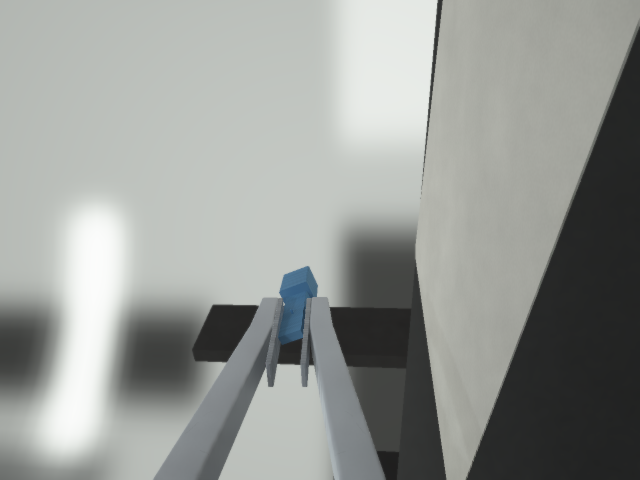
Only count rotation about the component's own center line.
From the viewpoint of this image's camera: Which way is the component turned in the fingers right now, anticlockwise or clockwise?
Anticlockwise
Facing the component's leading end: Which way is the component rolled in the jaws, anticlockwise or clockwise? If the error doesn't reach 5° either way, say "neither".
Clockwise
